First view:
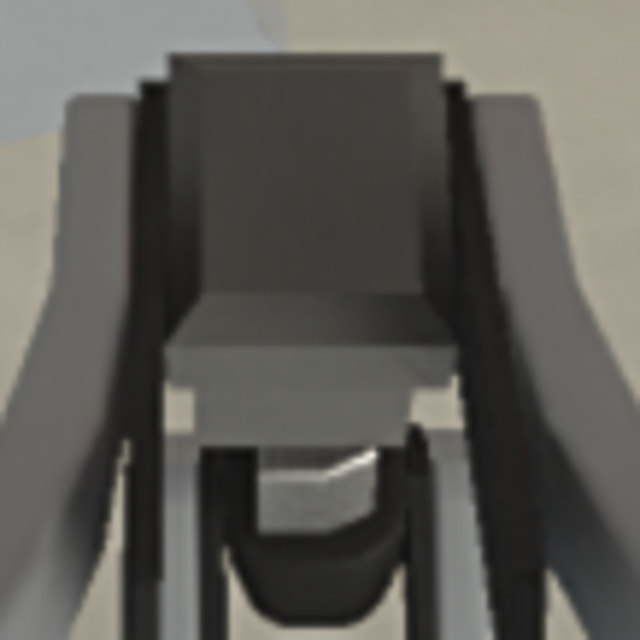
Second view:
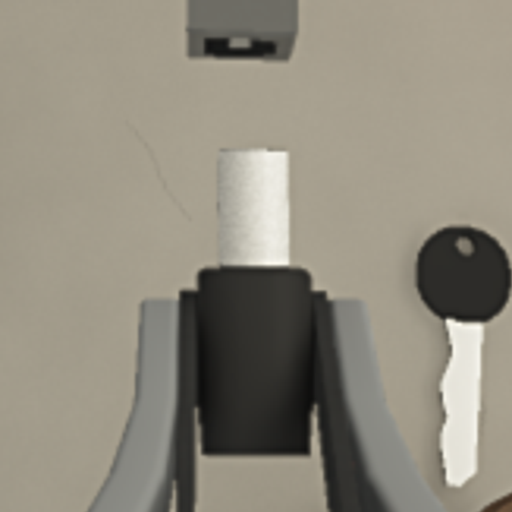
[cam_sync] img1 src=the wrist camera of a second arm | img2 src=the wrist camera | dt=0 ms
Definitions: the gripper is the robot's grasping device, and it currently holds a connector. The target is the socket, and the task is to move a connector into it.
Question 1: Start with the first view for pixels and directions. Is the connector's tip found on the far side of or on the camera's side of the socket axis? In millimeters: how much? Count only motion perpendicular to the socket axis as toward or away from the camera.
0.3 mm to the camera's side
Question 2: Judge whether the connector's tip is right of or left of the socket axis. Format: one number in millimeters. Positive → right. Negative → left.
1.5
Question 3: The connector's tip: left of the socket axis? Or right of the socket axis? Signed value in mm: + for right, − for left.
1.5
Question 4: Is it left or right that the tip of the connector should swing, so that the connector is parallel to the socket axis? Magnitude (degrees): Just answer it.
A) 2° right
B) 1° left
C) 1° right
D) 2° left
A
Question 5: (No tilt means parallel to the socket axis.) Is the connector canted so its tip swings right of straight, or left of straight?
Left
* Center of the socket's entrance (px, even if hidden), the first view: (296,335)
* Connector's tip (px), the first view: (315,408)
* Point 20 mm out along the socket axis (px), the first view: (287,441)
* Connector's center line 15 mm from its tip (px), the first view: (314,481)
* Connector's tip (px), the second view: (251,154)
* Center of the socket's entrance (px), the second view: (240,47)
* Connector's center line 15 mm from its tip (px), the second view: (253,301)
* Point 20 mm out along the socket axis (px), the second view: (236,235)
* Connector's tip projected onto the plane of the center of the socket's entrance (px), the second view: (253,47)
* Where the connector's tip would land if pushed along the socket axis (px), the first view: (322,344)
